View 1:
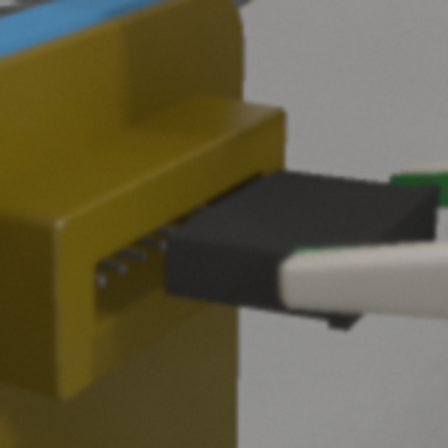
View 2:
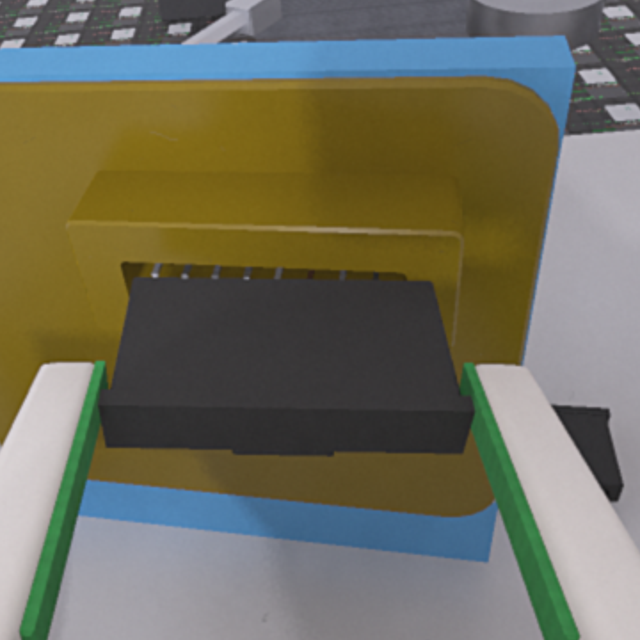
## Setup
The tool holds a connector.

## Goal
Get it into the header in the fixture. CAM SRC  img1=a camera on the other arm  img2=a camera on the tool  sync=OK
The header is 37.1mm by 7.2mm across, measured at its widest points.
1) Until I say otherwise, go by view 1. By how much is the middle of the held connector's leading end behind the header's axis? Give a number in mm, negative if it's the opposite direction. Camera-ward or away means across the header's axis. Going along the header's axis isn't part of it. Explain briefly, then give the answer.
View 1: leading end at (224, 226), header at (185, 242)
View 2: leading end at (281, 297), header at (259, 287)
Let g be the gap along the axis, d the offset away from view 1's camera, and s the offset downward in view 1
s ≈ -2.6 mm
In view 1 it looks 3.9 mm out along the axis: 0.88 g + 0.47 d = 3.9
In view 2 it looks 2.9 mm across the axis (right is positive): 0.99 d - 0.13 s = 2.9
Solving: g = 3.0 mm, d = 2.6 mm
Answer: 2.6
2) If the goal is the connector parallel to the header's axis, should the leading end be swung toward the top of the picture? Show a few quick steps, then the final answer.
Leading end at (224, 226)
10 mm back along its center line: (310, 238)
If it were straight, that would be at (304, 242)
The difference has a component of 4.8 px toward the top of the picture
At about 9.14 px/mm, that's 4.8 / 9.14 = 0.5 mm
Its back end leans asin(0.5 / 10) = 3° that way, so its leading end points toward the bottom of the picture
Answer: Yes
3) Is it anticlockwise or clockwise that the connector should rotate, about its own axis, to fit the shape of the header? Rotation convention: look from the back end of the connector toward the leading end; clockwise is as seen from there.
Anticlockwise
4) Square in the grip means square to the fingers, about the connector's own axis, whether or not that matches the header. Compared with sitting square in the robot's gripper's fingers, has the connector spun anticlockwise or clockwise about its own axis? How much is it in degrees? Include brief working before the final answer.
Across its leading end, its midline runs from (222, 255) to (225, 197)
Square in the fingers, that would run from (222, 255) to (225, 197)
So it's rolled about 0°
Answer: 0 deg
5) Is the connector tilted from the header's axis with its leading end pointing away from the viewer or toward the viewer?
Toward
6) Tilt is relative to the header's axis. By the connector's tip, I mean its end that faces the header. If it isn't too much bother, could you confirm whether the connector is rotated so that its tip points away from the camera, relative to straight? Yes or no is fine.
No
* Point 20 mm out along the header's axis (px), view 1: (349, 276)
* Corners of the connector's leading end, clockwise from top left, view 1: (164, 233), (276, 167), (273, 220), (161, 296)
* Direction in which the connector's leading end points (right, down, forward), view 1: [-0.90, -0.14, 0.41]
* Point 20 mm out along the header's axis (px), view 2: (230, 412)
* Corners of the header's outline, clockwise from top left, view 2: (119, 261), (406, 272), (405, 315), (129, 301)
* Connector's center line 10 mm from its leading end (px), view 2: (282, 358)
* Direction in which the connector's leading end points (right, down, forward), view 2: [0.02, -0.62, 0.79]
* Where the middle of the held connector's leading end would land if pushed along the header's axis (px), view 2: (285, 280)
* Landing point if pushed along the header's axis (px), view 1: (200, 221)
